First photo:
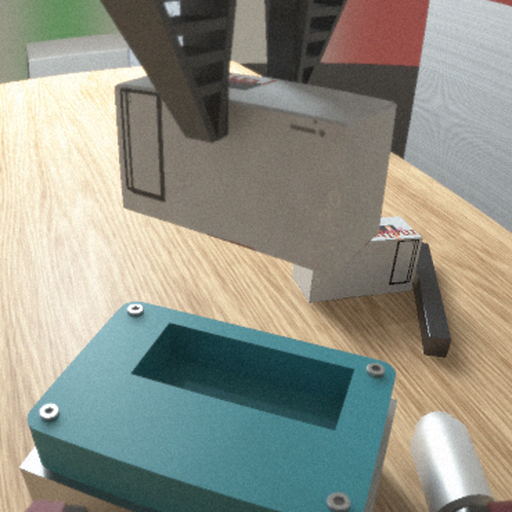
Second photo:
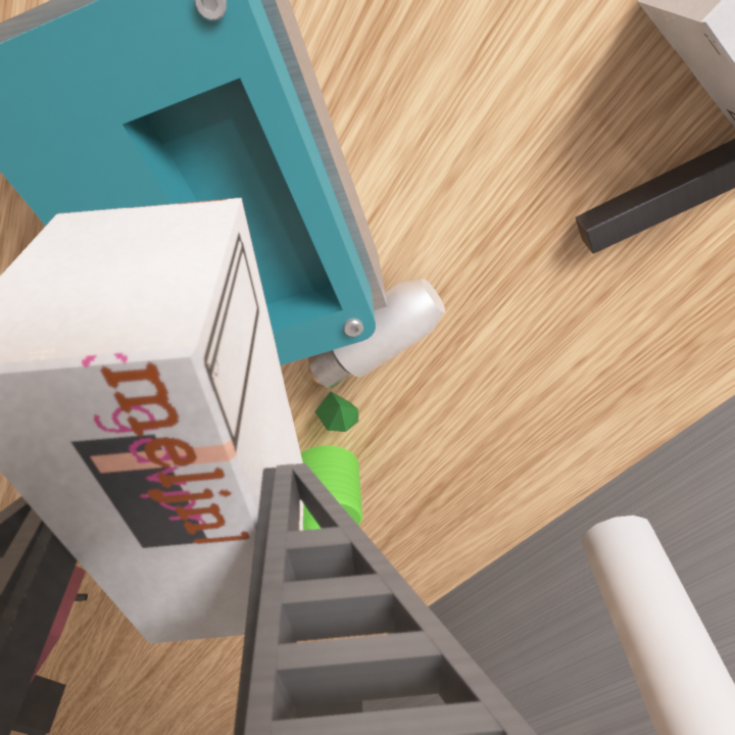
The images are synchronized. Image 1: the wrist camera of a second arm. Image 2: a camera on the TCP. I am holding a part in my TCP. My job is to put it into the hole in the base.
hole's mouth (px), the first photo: (244, 371)
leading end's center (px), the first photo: (246, 220)
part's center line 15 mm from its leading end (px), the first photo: (247, 152)
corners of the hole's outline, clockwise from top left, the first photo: (169, 322), (354, 369), (335, 430), (130, 373)
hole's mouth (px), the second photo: (248, 230)
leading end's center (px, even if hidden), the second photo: (208, 368)
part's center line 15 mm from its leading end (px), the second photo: (188, 447)
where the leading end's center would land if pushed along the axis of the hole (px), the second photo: (240, 229)
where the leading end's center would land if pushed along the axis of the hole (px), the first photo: (239, 374)

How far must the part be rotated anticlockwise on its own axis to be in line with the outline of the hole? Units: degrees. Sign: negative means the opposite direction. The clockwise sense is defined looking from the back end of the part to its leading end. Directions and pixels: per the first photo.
14

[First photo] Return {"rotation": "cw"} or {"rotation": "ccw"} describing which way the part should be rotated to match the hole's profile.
{"rotation": "ccw"}

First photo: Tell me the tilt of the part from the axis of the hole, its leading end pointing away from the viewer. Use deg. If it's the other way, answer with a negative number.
-1

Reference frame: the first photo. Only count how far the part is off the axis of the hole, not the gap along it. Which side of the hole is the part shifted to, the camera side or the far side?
The camera side, 1 mm.

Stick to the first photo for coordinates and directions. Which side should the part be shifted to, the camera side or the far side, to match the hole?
The far side, 1 mm.

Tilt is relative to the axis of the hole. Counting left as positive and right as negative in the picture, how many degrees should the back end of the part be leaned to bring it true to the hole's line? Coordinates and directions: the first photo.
-2°

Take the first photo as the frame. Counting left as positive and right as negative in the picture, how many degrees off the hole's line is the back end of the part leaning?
2°

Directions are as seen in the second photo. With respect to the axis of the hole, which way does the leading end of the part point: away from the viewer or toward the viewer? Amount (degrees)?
1 degree away
